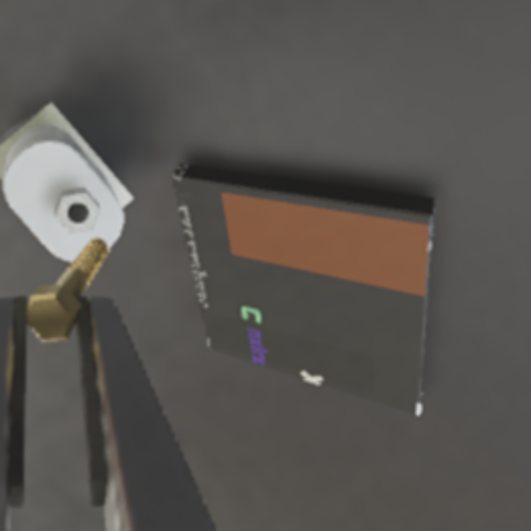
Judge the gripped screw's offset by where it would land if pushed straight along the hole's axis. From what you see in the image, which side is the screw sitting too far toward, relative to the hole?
The right
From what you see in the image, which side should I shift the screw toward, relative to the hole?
The left
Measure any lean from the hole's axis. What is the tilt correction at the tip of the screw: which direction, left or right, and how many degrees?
Left, 19°
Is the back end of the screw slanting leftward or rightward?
It slants leftward.
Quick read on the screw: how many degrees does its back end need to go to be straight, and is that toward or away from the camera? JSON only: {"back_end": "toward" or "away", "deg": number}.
{"back_end": "away", "deg": 7}
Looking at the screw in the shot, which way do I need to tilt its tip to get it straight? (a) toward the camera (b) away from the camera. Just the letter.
a
